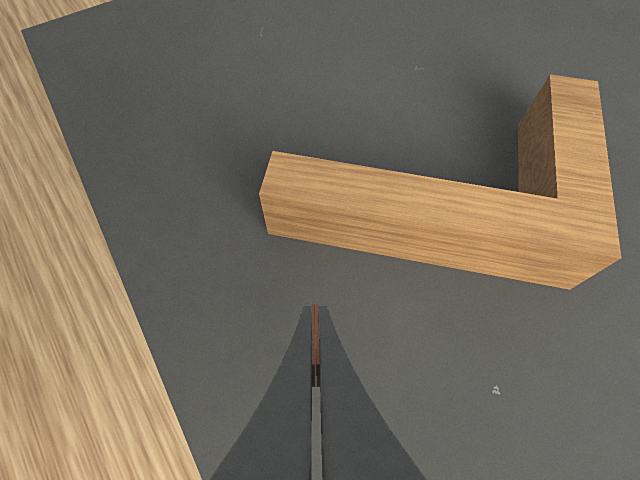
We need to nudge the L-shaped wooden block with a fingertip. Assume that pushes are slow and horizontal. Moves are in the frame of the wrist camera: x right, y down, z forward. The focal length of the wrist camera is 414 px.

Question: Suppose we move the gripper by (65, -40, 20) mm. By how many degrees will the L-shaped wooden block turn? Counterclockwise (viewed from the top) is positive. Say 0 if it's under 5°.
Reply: 0
